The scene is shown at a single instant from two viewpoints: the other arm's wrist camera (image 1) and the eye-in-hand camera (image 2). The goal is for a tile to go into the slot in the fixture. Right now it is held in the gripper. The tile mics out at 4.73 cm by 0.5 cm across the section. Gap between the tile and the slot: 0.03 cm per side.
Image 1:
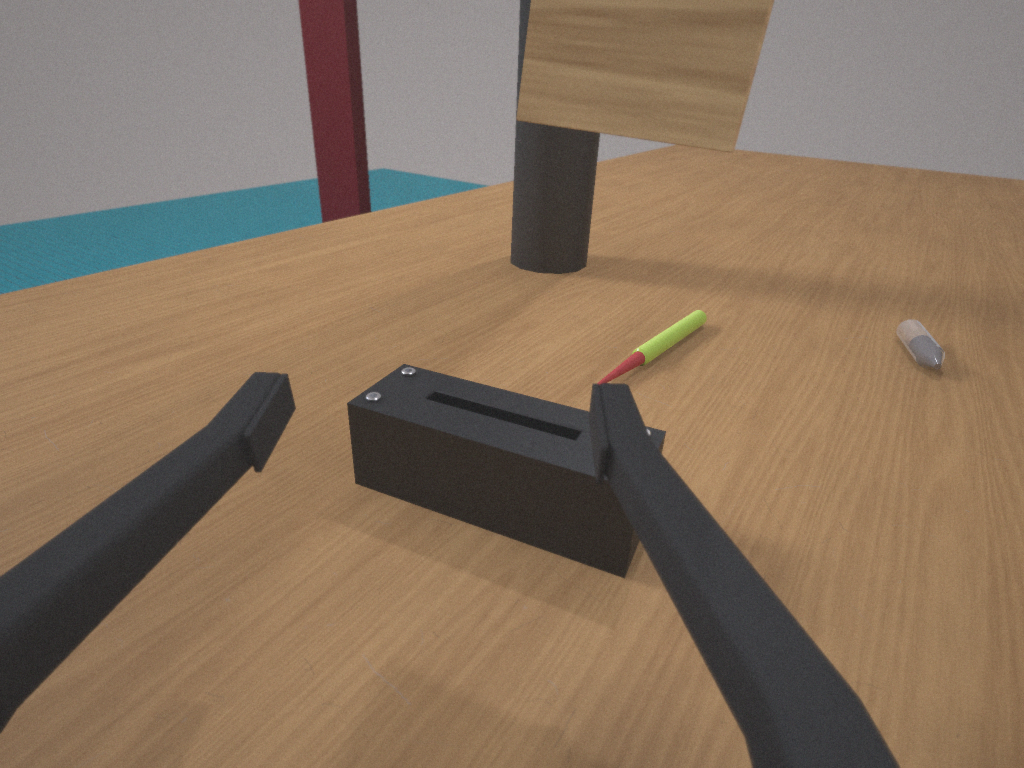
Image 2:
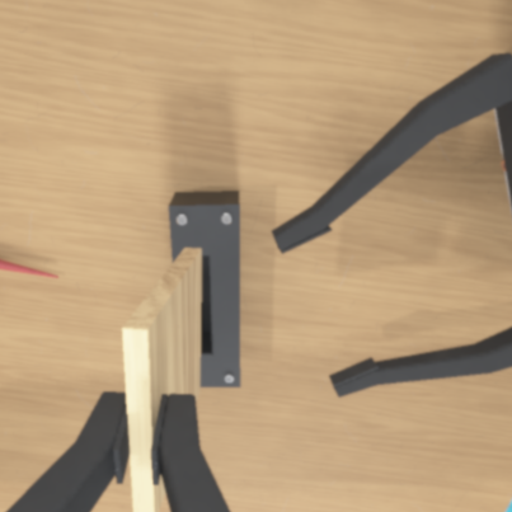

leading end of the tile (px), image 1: (619, 135)
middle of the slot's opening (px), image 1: (501, 413)
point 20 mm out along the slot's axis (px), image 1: (503, 351)
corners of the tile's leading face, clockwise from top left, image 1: (516, 120), (525, 121), (733, 152), (730, 152)
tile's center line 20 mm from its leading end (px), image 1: (639, 28)
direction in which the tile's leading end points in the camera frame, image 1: [-0.13, 0.90, 0.41]
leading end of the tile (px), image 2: (193, 323)
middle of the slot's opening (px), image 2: (204, 307)
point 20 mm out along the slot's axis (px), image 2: (202, 325)
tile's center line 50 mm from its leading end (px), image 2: (157, 398)
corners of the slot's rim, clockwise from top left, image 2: (196, 256), (208, 256), (212, 354), (200, 354)
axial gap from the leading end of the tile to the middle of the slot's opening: 77.3 mm
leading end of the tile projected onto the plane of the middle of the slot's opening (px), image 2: (204, 251)
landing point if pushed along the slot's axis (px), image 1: (584, 438)
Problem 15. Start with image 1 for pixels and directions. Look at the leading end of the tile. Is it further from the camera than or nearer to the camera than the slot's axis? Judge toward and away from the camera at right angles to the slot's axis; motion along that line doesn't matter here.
nearer
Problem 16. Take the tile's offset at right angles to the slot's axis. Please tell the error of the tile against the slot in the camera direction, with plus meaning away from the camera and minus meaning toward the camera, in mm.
-9.8 mm
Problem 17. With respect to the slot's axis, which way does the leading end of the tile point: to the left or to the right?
left
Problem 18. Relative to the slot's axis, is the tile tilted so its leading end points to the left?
yes
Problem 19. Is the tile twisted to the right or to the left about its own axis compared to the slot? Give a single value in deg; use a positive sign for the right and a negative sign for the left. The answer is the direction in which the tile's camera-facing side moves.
-3
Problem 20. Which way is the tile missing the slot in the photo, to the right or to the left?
It's missing it to the right.
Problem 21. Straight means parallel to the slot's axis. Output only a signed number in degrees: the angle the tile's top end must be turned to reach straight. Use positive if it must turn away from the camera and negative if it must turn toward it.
-4
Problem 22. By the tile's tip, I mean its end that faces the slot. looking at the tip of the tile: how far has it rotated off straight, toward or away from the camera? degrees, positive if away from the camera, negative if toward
-4°
